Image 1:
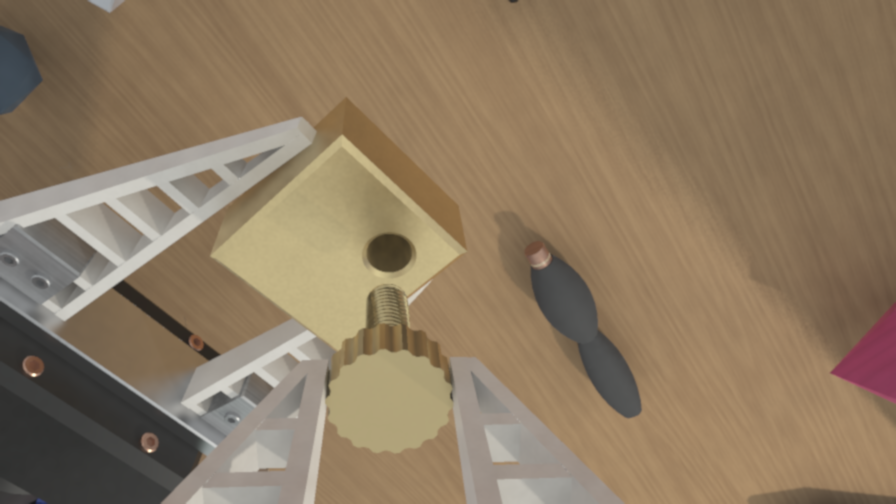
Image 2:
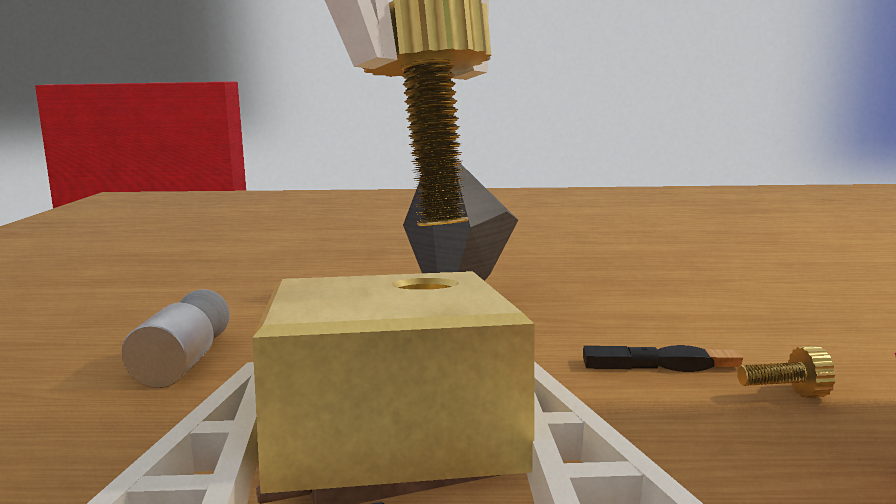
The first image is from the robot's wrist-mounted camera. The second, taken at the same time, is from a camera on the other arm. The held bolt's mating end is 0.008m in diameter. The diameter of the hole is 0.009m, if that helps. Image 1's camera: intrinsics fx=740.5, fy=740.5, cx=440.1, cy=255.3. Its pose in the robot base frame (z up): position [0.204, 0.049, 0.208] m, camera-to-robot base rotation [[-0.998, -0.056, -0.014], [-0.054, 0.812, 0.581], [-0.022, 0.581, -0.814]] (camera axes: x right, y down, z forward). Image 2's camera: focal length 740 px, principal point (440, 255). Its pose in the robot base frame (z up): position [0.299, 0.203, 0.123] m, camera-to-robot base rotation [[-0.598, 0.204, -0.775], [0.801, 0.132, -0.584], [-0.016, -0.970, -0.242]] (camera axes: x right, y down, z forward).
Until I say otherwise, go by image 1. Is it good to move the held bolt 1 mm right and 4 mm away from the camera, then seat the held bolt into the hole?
Not yet. That move goes the wrong way. Swing the held bolt's tail end 6.1 deg away from the camera, pivoting on its tip. Move the held bolt 1 mm right and 4 mm towards the camera. Then push it straight in.
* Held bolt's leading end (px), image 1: (387, 301)
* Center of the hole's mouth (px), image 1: (389, 255)
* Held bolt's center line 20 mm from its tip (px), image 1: (388, 361)
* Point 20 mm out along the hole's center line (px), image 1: (390, 317)
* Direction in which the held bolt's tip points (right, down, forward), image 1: [-0.08, -0.43, 0.90]
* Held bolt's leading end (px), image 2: (443, 223)
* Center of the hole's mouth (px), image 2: (424, 283)
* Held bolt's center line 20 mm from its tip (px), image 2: (429, 89)
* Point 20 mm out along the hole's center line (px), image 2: (422, 153)
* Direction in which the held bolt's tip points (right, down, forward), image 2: [0.10, 0.99, 0.07]
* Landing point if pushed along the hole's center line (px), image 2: (444, 286)
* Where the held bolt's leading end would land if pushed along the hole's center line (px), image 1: (386, 273)
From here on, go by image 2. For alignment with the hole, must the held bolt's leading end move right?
No
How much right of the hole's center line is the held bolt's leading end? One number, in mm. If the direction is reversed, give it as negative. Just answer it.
3
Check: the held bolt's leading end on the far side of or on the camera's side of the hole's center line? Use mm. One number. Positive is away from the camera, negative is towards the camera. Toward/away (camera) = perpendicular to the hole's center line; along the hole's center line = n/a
-3
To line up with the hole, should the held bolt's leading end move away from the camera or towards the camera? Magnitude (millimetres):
3 mm away
